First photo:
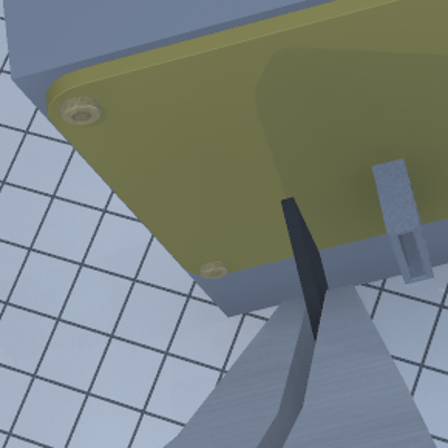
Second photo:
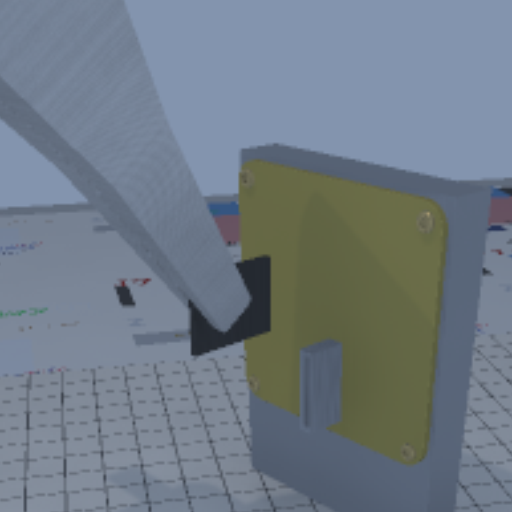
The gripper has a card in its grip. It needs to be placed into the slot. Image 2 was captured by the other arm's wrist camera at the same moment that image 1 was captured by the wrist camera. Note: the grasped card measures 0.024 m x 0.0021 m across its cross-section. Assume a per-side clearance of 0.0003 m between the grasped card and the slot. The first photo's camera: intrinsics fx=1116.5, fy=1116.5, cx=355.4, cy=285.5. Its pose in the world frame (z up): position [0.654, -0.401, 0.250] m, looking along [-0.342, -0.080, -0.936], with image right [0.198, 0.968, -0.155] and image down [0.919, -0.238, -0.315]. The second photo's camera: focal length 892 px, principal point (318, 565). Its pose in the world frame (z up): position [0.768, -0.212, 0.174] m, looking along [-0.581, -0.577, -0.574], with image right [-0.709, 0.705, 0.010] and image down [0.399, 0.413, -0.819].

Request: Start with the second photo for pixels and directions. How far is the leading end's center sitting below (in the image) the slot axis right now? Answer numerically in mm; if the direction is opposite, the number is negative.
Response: -33.0
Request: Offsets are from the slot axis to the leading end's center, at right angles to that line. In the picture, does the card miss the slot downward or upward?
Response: It misses upward in the picture.
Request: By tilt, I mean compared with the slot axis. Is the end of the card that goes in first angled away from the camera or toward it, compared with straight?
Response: away
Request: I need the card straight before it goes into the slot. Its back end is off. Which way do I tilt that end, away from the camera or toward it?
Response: Away from the camera.
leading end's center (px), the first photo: (300, 227)
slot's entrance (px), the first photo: (412, 257)
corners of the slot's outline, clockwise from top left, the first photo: (397, 236), (412, 232), (425, 276), (412, 280)
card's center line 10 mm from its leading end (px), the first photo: (314, 281)
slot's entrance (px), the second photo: (305, 392)
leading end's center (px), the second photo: (268, 293)
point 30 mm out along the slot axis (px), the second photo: (235, 420)
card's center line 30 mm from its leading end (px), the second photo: (196, 316)
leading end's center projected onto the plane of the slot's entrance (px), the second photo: (270, 293)
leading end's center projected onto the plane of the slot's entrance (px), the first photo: (299, 221)
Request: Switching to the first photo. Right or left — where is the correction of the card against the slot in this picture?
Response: Right
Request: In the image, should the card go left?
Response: No
